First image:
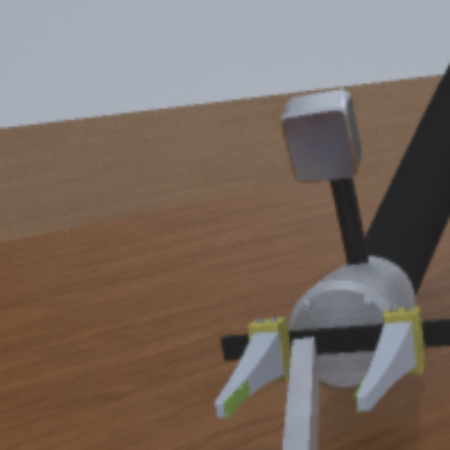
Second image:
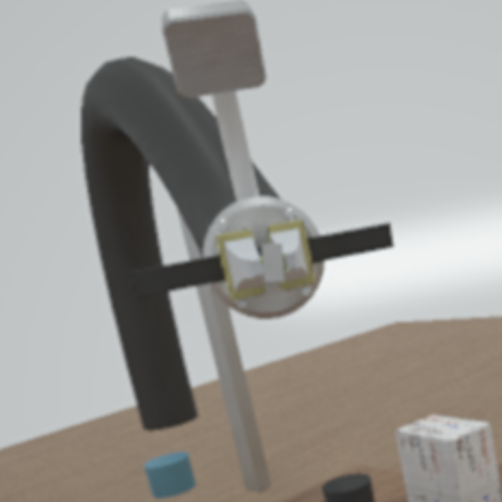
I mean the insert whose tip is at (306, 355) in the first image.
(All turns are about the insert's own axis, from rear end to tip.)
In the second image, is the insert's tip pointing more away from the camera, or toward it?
Toward
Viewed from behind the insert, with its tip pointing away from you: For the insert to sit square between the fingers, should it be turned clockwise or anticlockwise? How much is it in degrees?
Clockwise, 9°
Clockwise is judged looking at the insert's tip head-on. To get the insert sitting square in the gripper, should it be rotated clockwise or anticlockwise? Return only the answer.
Anticlockwise
